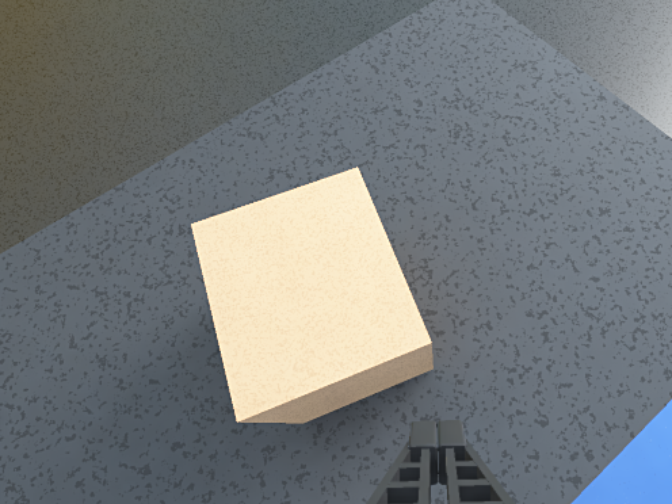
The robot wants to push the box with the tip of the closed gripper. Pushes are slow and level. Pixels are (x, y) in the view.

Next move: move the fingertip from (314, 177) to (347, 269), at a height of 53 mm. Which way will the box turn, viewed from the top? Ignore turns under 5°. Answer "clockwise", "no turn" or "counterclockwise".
clockwise
